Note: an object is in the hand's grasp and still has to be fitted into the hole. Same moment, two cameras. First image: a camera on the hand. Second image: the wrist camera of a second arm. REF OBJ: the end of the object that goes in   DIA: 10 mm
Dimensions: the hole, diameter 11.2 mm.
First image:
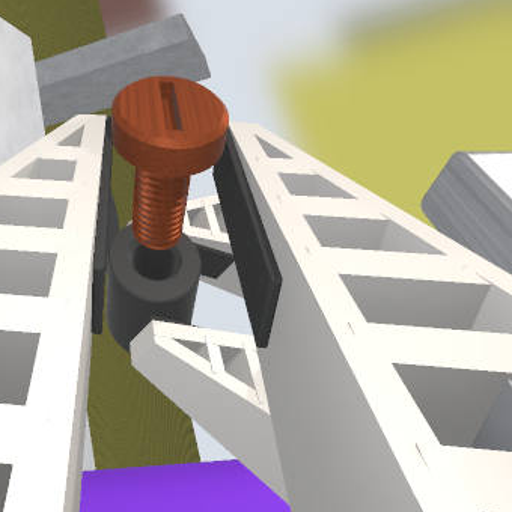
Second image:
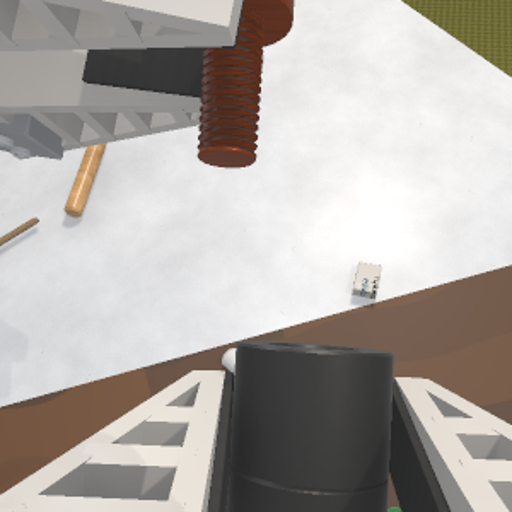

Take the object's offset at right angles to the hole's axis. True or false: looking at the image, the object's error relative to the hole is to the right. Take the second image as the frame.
False
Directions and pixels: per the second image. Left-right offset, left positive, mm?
15.4 mm
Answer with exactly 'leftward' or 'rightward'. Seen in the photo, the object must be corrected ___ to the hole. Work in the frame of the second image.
rightward
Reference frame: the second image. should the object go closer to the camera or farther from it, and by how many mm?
closer to the camera, 3.6 mm
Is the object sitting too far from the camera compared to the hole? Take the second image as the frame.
Yes
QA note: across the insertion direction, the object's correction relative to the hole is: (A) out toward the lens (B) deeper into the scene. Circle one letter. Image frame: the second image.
A
